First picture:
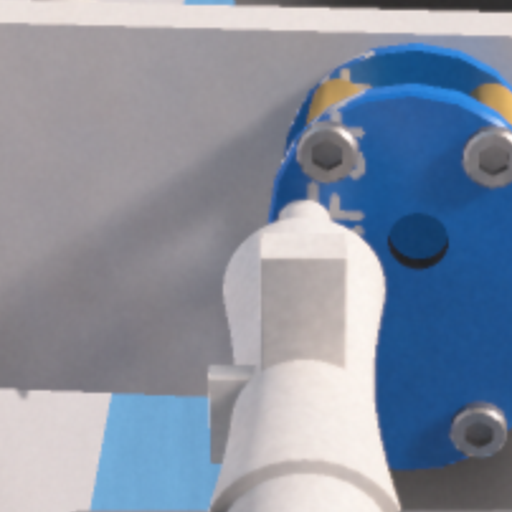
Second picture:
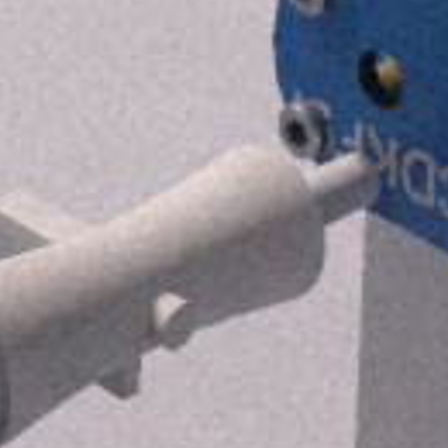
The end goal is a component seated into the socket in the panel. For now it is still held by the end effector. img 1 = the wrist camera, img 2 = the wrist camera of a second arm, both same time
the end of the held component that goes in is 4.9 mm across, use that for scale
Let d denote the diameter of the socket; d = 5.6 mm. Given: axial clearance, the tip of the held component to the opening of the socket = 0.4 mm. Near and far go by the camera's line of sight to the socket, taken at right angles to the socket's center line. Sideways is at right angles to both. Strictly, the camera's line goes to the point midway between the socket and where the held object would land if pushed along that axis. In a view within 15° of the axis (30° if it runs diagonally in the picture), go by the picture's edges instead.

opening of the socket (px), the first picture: [418, 241]
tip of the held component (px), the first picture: [303, 223]
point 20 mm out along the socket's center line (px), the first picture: [412, 336]
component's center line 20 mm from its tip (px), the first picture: [304, 331]
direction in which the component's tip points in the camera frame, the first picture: [-0.01, -0.50, 0.87]
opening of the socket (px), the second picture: [380, 79]
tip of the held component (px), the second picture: [360, 178]
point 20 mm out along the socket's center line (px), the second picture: [218, 154]
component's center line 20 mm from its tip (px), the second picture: [211, 247]
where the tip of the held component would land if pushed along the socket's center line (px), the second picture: [363, 177]
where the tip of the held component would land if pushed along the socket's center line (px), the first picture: [304, 221]
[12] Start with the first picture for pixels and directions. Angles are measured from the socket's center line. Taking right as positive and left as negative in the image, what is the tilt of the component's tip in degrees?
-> -5°
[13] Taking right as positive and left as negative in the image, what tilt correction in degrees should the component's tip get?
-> 5°
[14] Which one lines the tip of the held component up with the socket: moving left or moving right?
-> right
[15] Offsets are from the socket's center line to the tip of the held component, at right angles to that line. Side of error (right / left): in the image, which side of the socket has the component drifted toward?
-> Left
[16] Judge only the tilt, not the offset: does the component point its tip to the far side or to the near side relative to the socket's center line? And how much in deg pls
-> 3° to the near side
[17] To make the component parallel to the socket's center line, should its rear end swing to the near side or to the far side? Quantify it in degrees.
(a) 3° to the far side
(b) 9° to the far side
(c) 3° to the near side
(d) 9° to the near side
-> c
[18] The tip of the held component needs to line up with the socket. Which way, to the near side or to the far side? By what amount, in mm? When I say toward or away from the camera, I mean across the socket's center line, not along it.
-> 0.4 mm to the far side
